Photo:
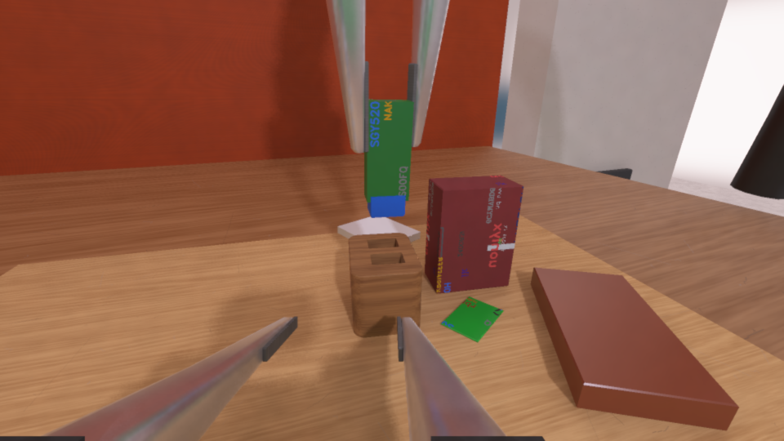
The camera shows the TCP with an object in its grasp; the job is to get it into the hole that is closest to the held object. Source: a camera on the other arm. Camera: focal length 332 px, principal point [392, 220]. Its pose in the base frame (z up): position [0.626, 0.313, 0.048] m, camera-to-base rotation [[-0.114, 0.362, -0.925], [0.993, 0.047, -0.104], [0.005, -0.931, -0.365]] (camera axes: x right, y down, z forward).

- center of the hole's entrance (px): [387, 258]
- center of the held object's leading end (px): [385, 212]
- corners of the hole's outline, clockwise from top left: [369, 254], [401, 252], [405, 262], [371, 265]
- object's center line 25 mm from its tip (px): [386, 166]
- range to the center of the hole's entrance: 18.3 cm
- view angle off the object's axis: 67 degrees
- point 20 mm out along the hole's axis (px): [387, 224]

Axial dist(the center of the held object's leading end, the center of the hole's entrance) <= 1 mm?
no
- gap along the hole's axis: 26.2 mm
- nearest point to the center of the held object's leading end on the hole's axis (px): [387, 213]

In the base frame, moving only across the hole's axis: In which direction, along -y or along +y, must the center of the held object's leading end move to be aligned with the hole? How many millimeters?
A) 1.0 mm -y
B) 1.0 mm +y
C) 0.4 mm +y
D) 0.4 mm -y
B

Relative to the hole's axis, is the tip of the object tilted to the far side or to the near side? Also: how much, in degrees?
3 degrees to the far side

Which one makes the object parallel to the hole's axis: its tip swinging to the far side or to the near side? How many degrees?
3 degrees to the near side

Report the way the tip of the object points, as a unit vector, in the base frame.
[-0.05, -0.03, -1.00]

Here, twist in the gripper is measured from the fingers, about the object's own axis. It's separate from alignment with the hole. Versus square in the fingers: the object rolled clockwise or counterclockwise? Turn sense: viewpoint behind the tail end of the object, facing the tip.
clockwise

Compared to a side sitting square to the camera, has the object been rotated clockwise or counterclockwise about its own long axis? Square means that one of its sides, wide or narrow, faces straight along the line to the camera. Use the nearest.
counterclockwise

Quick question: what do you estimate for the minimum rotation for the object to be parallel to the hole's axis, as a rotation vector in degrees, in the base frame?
[2, -3, 0]
